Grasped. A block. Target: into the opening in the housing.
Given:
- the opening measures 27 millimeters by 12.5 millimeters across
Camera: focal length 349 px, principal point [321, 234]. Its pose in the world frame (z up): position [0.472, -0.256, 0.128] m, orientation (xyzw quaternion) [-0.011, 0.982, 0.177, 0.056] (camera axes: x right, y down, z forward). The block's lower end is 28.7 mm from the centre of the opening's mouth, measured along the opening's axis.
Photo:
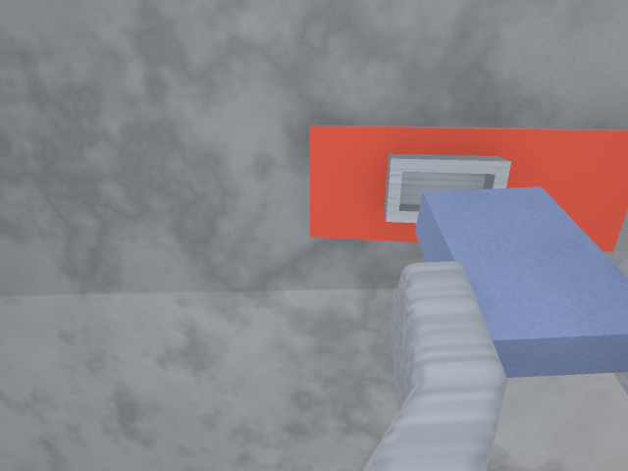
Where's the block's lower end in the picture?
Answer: [475, 209]
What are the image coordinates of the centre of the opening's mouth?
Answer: [445, 193]
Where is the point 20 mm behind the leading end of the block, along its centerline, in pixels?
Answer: [515, 275]
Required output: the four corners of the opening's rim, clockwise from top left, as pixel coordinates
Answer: [402, 171], [495, 174], [488, 214], [399, 210]
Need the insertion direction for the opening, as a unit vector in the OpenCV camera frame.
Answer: [0.11, -0.35, 0.93]
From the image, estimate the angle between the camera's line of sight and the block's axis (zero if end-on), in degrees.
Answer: 44
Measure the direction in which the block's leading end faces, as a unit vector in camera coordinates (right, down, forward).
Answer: [-0.04, -0.65, 0.76]
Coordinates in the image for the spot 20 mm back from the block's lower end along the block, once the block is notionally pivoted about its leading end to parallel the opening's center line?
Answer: [509, 242]
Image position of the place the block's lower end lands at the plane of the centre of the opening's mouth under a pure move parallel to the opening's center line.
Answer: [447, 183]
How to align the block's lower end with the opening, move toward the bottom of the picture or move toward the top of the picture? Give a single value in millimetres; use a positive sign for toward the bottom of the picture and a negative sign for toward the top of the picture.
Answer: 3.1
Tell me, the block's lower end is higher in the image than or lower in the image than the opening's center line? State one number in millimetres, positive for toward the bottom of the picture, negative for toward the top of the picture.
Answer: -3.1
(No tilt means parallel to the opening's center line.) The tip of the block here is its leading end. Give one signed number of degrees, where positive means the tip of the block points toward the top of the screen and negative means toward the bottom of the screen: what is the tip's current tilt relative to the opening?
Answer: 20
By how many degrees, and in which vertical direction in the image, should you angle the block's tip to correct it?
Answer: 20° down
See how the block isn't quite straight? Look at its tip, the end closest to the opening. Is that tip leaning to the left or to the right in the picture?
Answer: Left
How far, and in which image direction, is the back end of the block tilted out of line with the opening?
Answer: 8° to the right
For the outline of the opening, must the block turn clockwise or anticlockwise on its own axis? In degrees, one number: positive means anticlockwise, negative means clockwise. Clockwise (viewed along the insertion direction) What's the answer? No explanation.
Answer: -1
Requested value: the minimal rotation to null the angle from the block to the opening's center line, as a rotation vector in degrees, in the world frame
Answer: [20, 9, 0]
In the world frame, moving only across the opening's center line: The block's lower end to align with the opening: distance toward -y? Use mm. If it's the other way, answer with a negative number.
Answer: -3.1
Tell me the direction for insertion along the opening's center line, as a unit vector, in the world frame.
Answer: [0.00, 0.00, -1.00]
